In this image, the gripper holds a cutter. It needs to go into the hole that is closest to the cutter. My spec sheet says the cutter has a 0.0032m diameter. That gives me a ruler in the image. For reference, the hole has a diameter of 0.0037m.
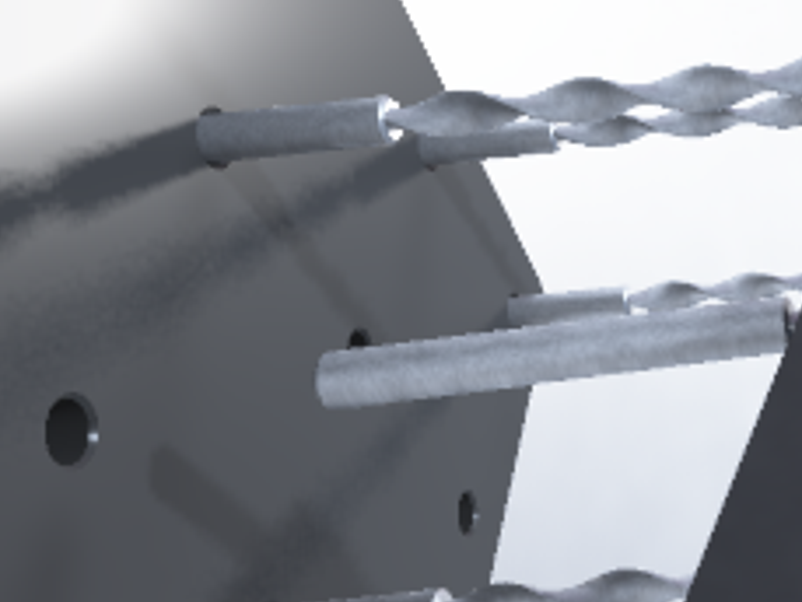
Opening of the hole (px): (72, 431)
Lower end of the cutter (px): (325, 381)
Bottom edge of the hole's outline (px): (74, 465)
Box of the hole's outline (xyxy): [49, 397, 95, 465]
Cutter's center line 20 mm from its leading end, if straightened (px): (684, 342)
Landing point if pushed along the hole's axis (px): (90, 407)
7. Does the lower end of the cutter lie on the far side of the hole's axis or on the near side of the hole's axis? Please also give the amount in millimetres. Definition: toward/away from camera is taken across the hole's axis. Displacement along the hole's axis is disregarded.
Far side, 1.5 mm
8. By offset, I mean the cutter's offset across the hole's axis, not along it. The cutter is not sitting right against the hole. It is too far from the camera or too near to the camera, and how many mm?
Too far from the camera, by 1.5 mm.
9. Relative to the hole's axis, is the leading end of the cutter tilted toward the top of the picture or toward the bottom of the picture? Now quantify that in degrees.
Down, 1°
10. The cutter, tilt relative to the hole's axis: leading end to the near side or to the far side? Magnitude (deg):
Near side, 1°
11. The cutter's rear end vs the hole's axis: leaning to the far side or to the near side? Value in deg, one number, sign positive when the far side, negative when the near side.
1
